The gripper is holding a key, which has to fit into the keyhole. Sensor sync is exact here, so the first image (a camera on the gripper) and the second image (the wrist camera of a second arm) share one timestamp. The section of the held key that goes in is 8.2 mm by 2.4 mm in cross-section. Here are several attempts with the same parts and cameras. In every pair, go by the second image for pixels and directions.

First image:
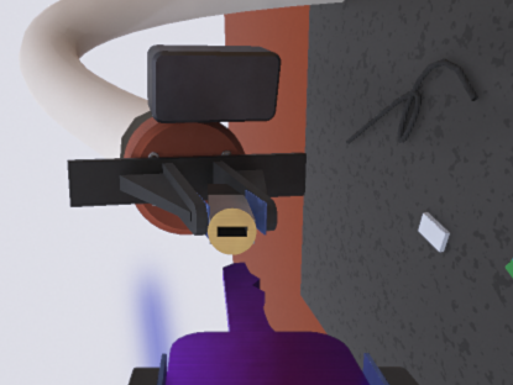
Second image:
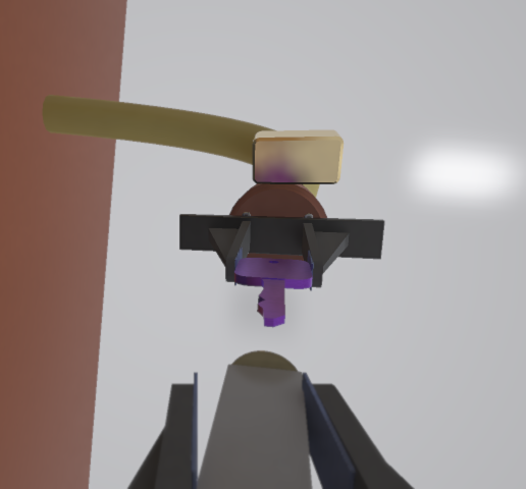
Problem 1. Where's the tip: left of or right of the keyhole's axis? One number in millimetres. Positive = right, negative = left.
0.0
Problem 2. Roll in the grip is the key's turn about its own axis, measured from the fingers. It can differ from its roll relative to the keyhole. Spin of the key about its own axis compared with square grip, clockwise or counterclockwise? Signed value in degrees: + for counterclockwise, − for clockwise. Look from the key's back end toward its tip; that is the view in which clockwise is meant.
0.0
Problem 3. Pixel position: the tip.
(268, 322)
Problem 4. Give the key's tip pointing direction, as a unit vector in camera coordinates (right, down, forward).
[-0.20, 0.21, -0.96]

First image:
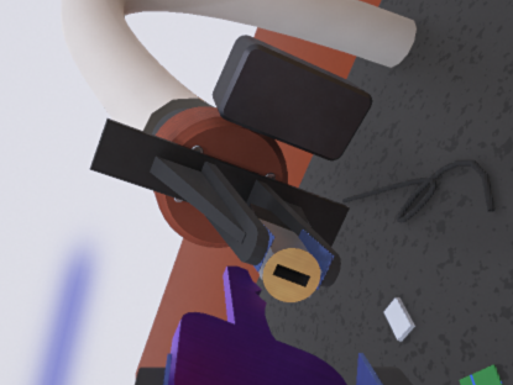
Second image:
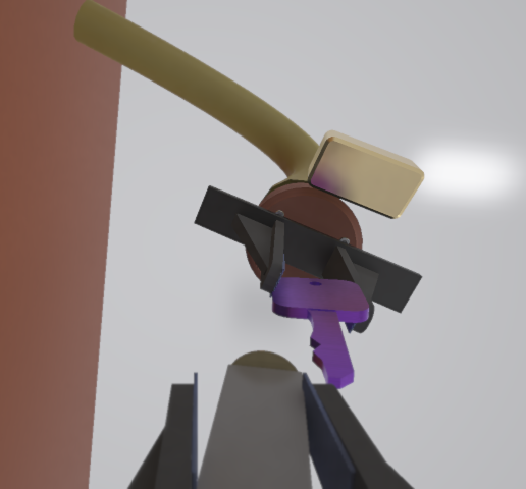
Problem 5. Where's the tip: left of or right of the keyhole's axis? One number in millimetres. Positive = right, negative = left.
13.0
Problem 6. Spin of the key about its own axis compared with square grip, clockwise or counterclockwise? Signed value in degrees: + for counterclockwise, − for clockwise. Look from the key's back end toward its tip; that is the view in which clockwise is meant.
-22.3
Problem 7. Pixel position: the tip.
(334, 383)
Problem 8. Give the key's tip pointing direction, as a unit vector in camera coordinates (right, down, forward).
[-0.21, 0.23, -0.95]

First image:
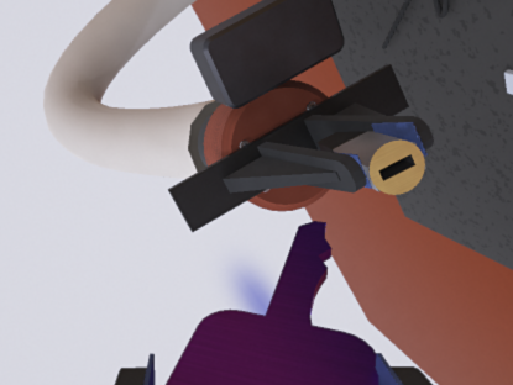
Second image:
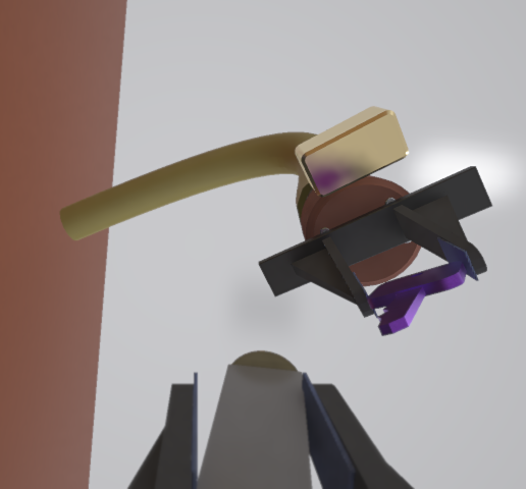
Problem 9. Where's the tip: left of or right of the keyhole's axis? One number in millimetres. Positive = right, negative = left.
25.8
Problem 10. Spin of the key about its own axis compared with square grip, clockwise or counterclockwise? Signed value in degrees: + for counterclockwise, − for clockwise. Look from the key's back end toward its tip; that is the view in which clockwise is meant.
2.6
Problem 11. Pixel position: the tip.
(385, 330)
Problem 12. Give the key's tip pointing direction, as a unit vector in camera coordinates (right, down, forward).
[-0.59, 0.13, -0.80]
